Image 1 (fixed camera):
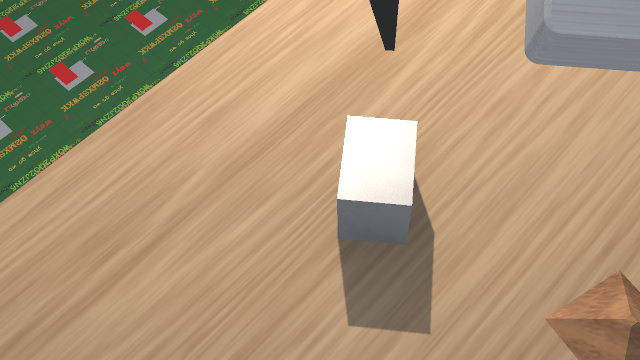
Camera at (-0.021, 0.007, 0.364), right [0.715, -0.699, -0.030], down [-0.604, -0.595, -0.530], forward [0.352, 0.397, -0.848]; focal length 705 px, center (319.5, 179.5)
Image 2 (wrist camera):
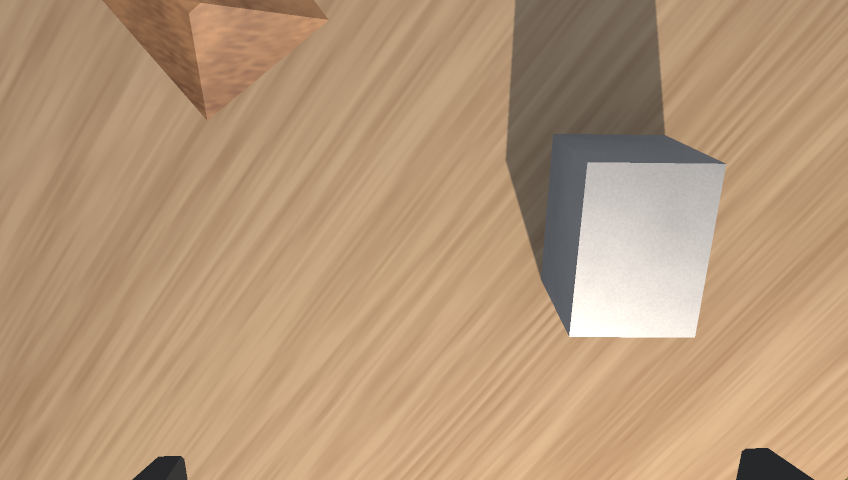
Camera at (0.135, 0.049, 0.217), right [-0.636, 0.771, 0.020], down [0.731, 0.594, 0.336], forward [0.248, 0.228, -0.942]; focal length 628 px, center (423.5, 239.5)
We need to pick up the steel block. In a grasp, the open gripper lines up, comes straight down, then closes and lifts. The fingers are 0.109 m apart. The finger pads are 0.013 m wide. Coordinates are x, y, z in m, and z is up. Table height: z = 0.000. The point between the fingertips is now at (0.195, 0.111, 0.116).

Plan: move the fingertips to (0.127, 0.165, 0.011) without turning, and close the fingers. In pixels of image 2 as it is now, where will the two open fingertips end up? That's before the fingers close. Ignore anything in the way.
(528, 224) and (839, 222)

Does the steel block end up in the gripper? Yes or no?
Yes
